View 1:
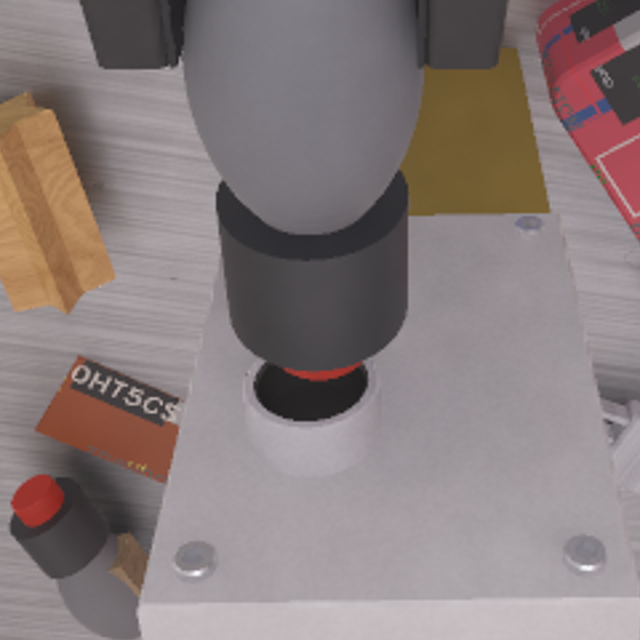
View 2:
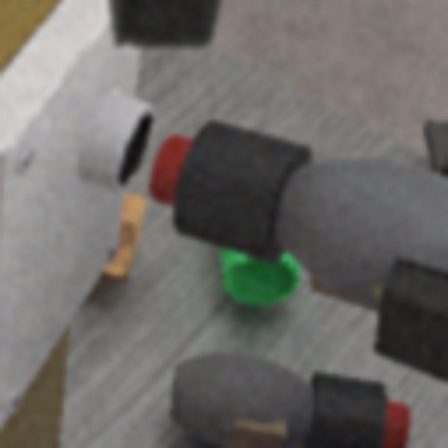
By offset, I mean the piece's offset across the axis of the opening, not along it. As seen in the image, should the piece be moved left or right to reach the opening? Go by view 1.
Left

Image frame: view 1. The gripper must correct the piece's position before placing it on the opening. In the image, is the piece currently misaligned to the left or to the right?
To the right

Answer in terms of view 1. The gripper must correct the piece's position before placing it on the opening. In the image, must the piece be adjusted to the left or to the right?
To the left

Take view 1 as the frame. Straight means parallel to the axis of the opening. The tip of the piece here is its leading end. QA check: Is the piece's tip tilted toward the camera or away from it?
The tip is tilted 8° away from the camera.
